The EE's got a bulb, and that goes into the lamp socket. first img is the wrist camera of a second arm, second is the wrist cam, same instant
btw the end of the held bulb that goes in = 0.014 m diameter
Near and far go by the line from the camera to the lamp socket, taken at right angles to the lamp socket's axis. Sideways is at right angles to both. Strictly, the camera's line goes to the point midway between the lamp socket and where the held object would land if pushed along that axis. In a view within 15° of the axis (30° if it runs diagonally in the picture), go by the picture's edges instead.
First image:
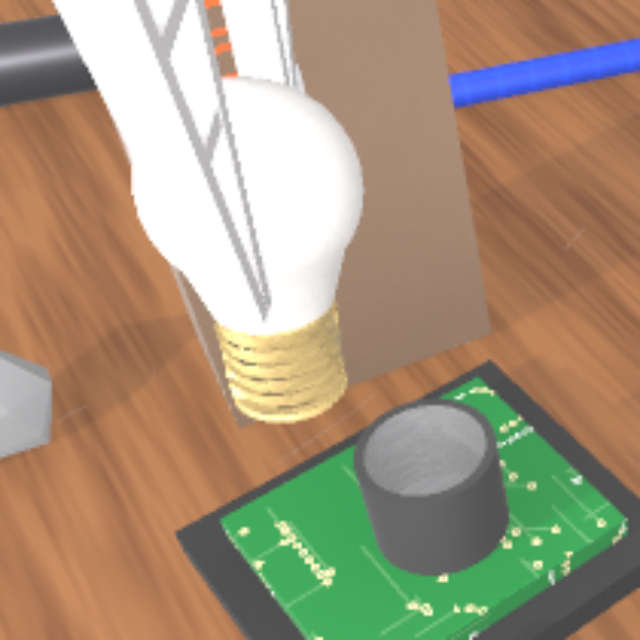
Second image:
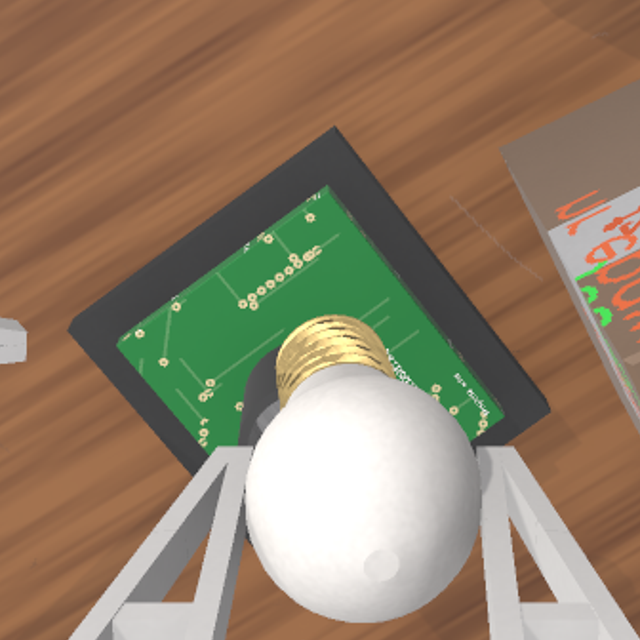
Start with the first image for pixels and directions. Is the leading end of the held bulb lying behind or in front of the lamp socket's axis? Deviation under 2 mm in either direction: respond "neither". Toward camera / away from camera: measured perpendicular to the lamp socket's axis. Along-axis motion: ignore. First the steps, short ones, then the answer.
The first image: leading end at (290, 389), lamp socket at (425, 449)
The second image: leading end at (331, 364), lamp socket at (307, 448)
Let g be the gap along the axis, d the offset away from the first image's camera, and s the offset to the right in the first image
s ≈ -13.7 mm
In the first image it looks 11.2 mm out along the axis: 0.68 g + 0.73 d + 0.04 s = 11.2
In the second image it looks 2.7 mm across the axis (right is positive): 0.95 d + 0.32 s = 2.7
Solving: g = 9.3 mm, d = 7.5 mm
Final answer: Behind
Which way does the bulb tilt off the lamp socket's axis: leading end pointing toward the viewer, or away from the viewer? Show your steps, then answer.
If it were straight, the bulb would be seen about 47° from end-on
It's seen about 51° from end-on
Its back end leans 51 - 47 = 4° away from the viewer, so its leading end points toward the viewer
Final answer: Toward
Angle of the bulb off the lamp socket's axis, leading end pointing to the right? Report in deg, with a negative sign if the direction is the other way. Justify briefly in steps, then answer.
Leading end at (290, 389)
30 mm back along its center line: (250, 179)
If it were straight, that would be at (225, 195)
The difference has a component of 27.2 px to the right
At about 9.73 px/mm, that's 27.2 / 9.73 = 2.8 mm
Its back end leans asin(2.8 / 30) = 5° that way, so its leading end points to the left
Final answer: -5
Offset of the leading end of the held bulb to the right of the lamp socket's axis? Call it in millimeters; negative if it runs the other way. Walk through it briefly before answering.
Leading end at (290, 389), lamp socket at (425, 449)
Gap along the axis ≈ 9.2 mm
Pushed straight in, it lands at (307, 438)
Its miss has a component of 110.3 px to the left
Scale that way ≈ 8.08 px/mm
Offset = 110.3 / 8.08 = 13.7 mm
Final answer: -13.7
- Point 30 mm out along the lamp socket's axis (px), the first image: (382, 271)
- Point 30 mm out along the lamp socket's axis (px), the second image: (306, 575)
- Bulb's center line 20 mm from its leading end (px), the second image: (352, 449)
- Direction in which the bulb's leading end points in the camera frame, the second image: [-0.17, -0.26, 0.95]
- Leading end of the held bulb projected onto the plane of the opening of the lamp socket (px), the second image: (330, 336)
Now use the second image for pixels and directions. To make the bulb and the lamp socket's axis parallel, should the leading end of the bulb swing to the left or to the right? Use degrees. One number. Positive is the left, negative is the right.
-6
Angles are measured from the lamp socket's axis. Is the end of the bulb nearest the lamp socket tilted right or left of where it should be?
left
